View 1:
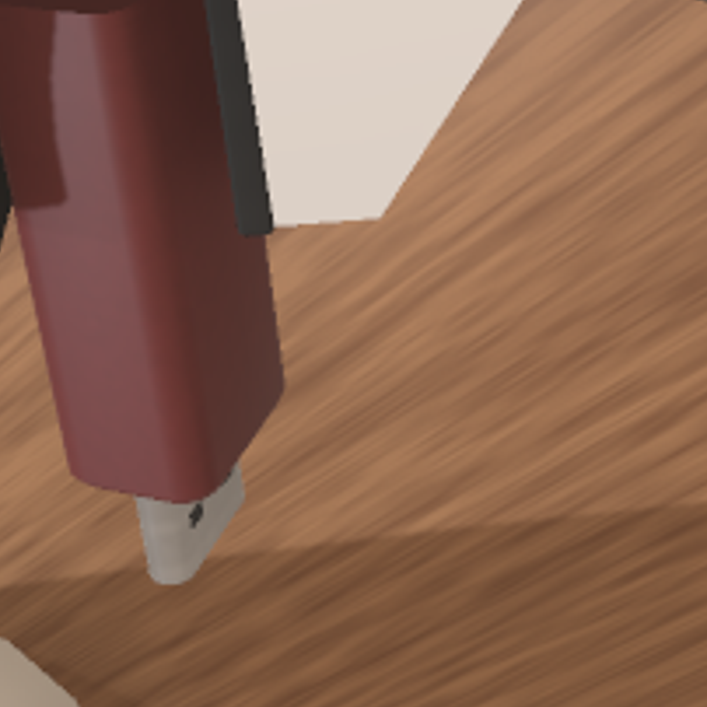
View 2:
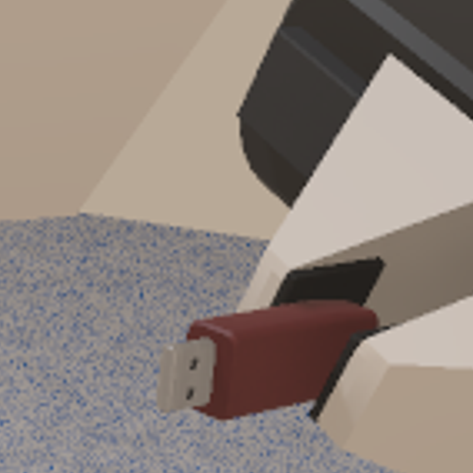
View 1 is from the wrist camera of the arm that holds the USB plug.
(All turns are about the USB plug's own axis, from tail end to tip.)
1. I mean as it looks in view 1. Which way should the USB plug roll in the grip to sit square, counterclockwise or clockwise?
Counterclockwise

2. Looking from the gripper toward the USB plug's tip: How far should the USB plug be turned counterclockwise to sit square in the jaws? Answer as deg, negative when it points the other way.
23

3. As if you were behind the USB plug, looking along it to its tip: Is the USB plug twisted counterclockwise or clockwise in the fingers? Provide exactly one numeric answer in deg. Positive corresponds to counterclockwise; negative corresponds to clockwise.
-23
